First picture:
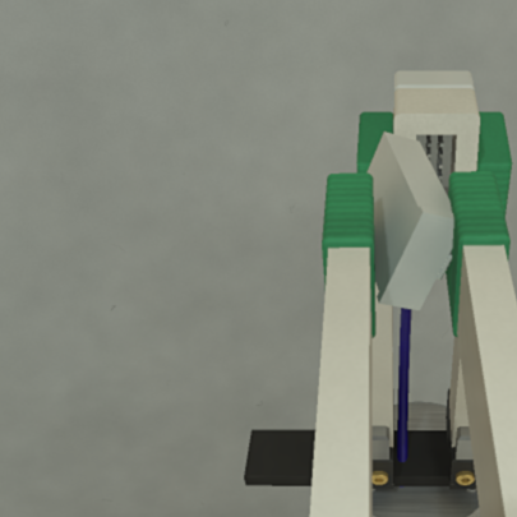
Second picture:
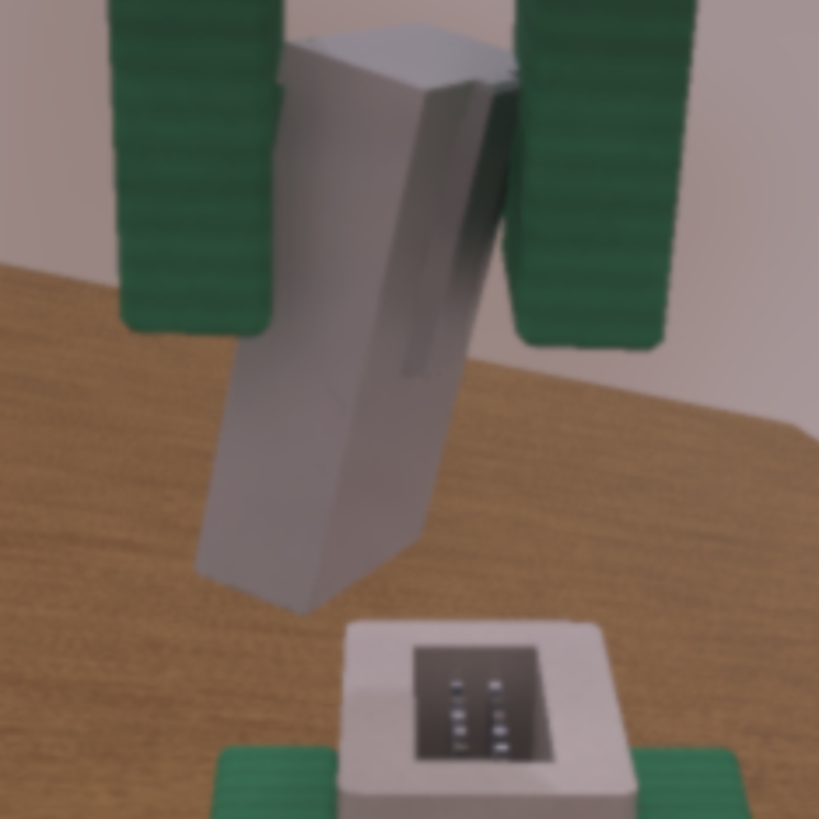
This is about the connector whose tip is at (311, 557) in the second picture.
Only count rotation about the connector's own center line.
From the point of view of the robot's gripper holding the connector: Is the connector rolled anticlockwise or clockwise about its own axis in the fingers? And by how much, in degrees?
clockwise, 23°

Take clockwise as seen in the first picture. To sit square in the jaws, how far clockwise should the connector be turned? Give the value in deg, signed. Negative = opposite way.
-23

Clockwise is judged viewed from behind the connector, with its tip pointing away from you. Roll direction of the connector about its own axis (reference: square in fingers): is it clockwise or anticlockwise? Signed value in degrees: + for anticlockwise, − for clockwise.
-23
